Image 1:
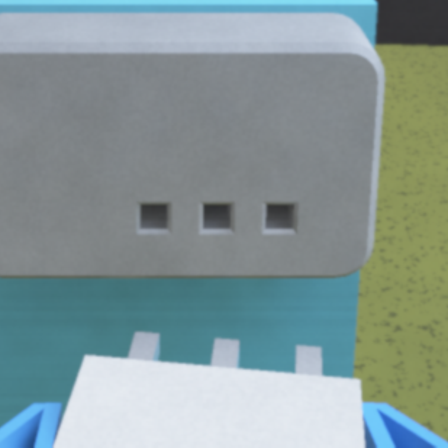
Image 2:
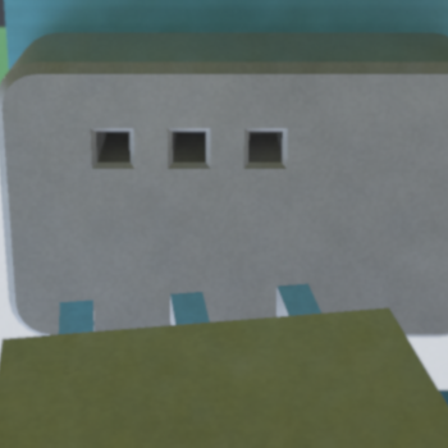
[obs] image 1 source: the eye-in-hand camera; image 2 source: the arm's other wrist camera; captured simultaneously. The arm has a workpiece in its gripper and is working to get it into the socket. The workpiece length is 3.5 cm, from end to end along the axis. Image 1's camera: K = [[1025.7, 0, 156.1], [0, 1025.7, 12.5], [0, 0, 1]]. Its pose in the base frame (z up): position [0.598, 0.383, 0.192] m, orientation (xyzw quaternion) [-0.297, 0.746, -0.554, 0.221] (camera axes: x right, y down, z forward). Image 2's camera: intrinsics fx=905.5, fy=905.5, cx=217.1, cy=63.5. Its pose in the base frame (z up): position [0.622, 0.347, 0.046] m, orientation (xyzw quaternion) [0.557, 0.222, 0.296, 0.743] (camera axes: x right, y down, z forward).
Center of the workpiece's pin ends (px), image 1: [227, 349]
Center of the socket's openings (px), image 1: [216, 218]
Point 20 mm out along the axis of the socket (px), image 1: [223, 274]
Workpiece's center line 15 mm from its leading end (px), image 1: [218, 415]
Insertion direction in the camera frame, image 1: [0.00, -0.29, 0.96]
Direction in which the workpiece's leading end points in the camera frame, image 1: [0.14, -0.28, 0.95]
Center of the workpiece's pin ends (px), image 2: [186, 307]
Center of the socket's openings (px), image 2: [189, 148]
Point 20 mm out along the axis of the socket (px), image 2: [184, 203]
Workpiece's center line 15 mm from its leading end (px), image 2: [203, 391]
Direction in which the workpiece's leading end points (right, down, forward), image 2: [-0.14, -0.28, 0.95]
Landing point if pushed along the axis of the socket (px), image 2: [195, 157]
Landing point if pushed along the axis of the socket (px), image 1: [211, 211]

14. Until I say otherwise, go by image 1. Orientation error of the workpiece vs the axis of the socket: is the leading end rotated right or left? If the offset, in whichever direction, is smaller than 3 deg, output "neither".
Right

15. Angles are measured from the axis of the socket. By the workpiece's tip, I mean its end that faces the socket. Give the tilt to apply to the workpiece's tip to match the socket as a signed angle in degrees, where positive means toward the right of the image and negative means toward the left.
-8°

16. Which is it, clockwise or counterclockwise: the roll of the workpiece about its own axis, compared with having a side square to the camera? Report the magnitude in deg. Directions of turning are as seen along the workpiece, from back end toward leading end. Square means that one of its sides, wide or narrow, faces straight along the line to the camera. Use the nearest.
5 deg counterclockwise

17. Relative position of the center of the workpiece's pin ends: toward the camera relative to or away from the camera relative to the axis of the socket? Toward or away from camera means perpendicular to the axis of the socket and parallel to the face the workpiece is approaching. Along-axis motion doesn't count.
Toward
